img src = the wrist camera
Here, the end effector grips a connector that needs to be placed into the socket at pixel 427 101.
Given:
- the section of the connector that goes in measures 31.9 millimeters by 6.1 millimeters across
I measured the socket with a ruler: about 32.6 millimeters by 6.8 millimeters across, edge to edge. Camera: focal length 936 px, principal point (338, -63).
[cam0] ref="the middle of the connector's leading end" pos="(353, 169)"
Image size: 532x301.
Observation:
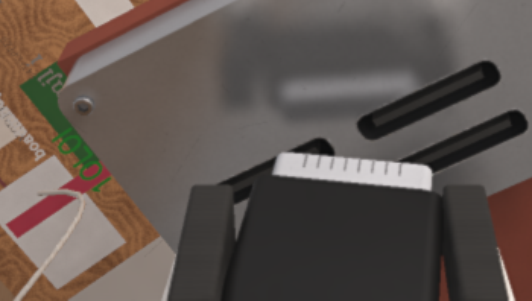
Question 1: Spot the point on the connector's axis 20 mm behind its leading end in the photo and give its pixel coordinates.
(340, 244)
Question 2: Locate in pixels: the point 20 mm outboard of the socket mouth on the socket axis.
(436, 159)
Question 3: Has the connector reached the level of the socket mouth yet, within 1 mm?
No
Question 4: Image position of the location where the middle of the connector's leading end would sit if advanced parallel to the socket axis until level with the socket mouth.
(353, 136)
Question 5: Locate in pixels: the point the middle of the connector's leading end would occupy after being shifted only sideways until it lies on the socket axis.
(432, 132)
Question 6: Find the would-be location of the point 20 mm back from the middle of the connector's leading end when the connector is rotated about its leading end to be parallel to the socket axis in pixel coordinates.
(355, 237)
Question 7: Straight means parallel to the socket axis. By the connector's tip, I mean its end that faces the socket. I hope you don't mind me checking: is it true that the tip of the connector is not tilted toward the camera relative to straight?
No
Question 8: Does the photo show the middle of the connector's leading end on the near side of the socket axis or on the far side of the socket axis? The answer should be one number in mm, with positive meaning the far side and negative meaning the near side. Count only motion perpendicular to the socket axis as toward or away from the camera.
7.5
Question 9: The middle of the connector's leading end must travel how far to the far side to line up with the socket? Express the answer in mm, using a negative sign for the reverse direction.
-7.5
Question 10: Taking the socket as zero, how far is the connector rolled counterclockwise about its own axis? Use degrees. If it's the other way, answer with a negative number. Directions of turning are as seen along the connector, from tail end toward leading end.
-29
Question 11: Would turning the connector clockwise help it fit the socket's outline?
No.
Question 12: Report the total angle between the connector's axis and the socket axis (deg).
10
